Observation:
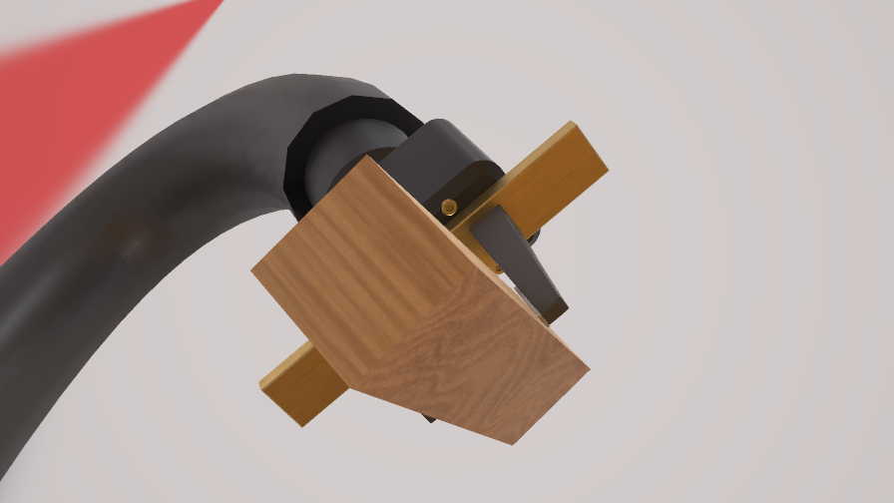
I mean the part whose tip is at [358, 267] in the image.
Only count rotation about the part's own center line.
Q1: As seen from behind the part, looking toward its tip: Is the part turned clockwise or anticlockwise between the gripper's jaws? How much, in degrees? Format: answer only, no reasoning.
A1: clockwise, 4°
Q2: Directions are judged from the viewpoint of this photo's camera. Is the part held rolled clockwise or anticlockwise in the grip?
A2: anticlockwise
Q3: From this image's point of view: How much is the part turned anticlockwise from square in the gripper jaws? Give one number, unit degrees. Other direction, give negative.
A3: 4
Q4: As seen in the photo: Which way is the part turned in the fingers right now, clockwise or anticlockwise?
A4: anticlockwise
